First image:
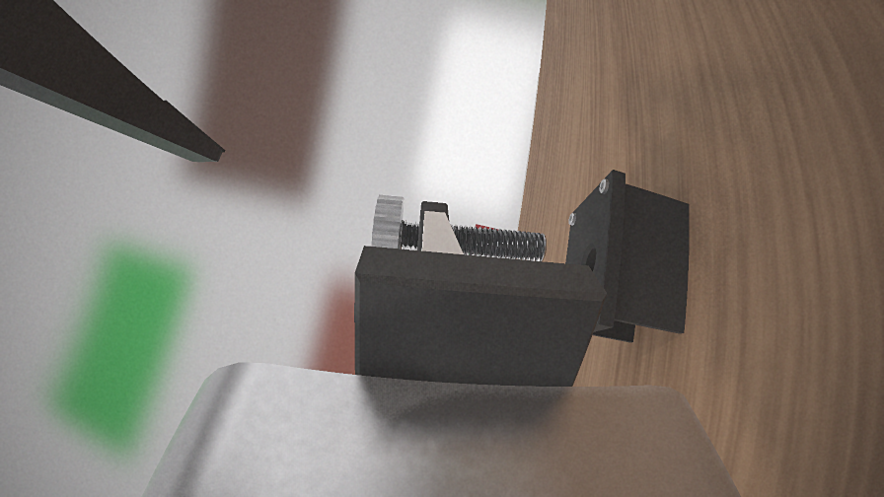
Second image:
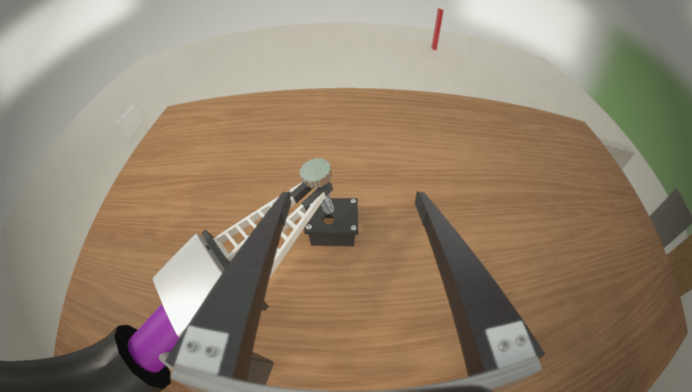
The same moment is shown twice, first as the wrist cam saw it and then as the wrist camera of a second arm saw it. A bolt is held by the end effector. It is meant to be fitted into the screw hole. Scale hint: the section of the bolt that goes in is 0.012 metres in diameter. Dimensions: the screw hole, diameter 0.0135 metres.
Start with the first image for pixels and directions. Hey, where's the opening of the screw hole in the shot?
[587, 263]
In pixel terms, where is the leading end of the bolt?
[542, 247]
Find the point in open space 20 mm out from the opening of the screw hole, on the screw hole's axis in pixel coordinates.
[541, 252]
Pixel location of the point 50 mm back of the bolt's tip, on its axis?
[414, 236]
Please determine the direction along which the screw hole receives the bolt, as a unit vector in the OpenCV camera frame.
[0.97, 0.22, -0.02]
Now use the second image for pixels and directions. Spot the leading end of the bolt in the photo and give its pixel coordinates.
[328, 209]
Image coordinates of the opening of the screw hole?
[328, 218]
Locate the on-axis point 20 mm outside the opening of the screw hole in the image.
[327, 208]
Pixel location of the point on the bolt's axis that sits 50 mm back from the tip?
[318, 179]
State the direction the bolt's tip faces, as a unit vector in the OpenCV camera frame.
[0.14, 0.59, 0.79]
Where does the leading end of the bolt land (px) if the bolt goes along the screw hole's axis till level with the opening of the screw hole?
[329, 219]
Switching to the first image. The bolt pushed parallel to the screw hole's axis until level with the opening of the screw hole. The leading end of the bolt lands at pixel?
[589, 259]
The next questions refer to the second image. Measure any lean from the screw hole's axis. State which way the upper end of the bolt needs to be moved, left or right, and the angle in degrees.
Right, 9 degrees
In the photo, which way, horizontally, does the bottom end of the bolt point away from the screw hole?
Right
